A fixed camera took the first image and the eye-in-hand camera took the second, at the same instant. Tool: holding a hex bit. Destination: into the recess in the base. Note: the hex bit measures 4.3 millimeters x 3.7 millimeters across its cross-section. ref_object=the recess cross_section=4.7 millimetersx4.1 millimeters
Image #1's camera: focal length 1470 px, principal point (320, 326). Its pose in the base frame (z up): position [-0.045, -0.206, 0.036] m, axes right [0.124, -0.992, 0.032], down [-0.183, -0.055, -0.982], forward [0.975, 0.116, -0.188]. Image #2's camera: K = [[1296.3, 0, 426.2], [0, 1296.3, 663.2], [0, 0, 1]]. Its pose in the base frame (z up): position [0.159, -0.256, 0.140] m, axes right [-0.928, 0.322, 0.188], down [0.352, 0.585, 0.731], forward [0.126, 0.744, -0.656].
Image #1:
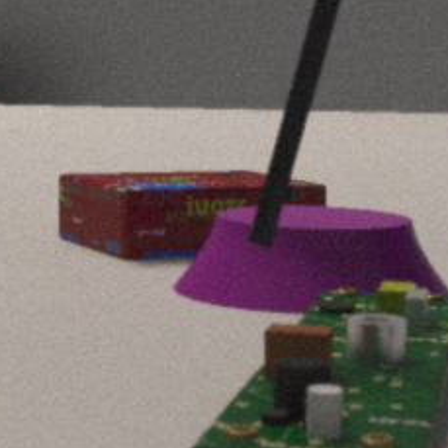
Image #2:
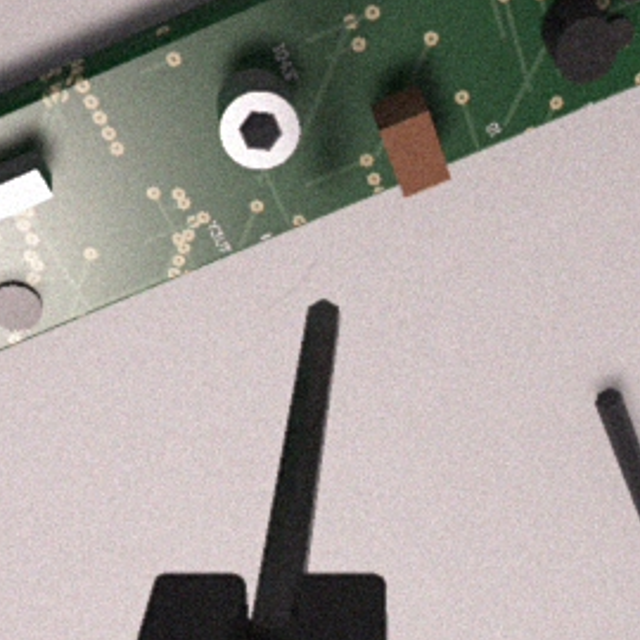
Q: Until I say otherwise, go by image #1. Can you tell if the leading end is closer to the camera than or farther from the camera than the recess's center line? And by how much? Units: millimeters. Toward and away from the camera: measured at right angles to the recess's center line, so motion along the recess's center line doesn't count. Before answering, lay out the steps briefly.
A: Image #1: leading end at (259, 245), recess at (377, 318)
Image #2: leading end at (324, 314), recess at (260, 131)
Let g be the gap along the axis, d the offset away from image #1's camera, and s the offset to the right in image #1
s ≈ -18.3 mm
In image #1 it looks 10.5 mm out along the axis: 0.98 g + 0.18 d + 0.01 s = 10.5
In image #2 it looks 2.6 mm across the axis (right is positive): -0.94 d - 0.33 s = 2.6
Solving: g = 10.2 mm, d = 3.7 mm
=> 3.7 mm farther

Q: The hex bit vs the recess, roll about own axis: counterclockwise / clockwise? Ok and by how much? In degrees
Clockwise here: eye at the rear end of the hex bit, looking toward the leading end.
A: 19° clockwise

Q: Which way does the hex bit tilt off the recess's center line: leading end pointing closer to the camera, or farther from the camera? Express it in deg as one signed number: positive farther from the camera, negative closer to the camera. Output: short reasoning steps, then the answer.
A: If it were straight, the hex bit would be seen about 82° from end-on
It's seen about 87° from end-on
Its rear end leans 87 - 82 = 5° farther from the camera, so its leading end points closer to the camera
=> -5

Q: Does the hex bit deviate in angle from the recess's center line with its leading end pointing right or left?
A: left
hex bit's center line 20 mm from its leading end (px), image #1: (294, 117)
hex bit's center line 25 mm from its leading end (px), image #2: (309, 410)
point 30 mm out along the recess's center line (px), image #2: (292, 272)
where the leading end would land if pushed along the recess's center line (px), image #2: (313, 268)
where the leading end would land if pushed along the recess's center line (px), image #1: (257, 310)
